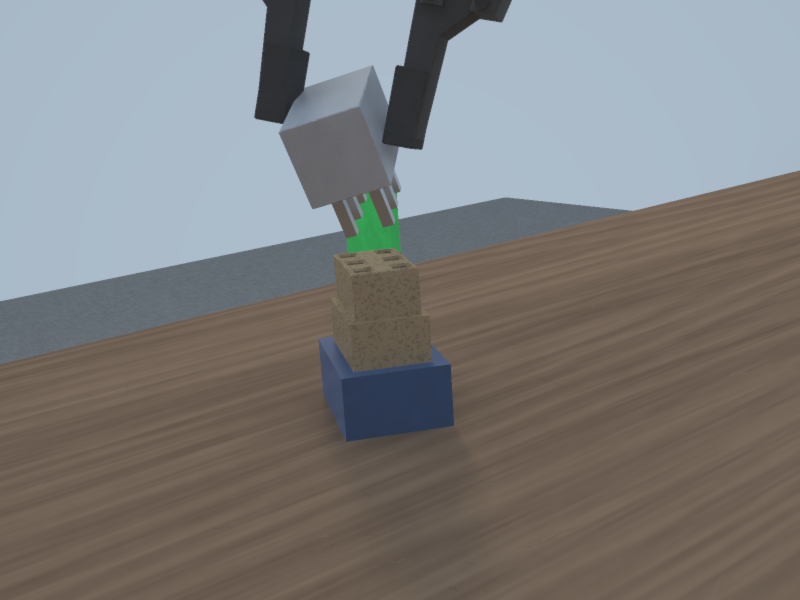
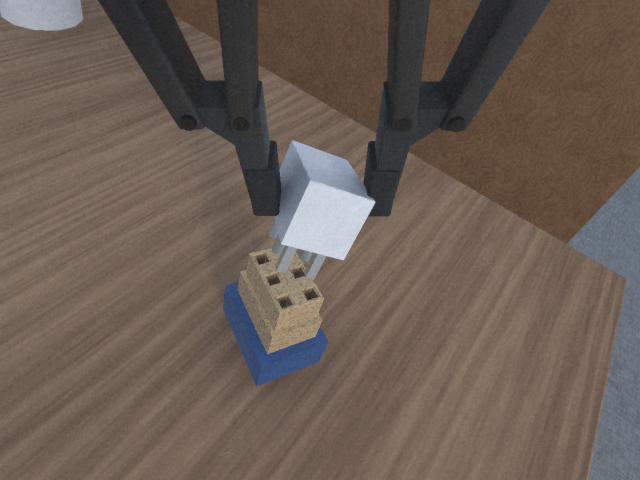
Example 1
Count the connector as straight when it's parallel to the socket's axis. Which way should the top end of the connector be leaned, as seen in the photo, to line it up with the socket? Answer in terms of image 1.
Right
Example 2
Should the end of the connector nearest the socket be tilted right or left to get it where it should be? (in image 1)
left
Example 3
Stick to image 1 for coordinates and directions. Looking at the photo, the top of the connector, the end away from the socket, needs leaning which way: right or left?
right
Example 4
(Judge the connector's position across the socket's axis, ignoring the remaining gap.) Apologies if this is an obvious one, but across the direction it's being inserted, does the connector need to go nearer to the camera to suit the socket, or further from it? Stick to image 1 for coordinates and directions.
nearer
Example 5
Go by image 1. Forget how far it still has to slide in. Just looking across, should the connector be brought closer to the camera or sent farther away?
closer
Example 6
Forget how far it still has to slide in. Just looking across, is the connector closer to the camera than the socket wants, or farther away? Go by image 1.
farther away
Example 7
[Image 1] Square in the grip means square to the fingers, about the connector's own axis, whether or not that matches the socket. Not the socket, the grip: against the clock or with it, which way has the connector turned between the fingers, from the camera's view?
against
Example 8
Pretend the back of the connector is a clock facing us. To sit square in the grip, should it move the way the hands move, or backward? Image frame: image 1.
It should move the way the hands move, 14°.
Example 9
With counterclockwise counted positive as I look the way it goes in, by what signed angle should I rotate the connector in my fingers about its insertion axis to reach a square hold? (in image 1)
-14°
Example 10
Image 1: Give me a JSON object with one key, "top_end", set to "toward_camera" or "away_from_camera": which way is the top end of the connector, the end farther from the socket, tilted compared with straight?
{"top_end": "toward_camera"}
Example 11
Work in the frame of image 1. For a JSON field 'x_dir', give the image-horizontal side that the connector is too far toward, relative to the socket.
right
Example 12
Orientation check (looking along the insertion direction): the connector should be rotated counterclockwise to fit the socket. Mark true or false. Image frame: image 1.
True
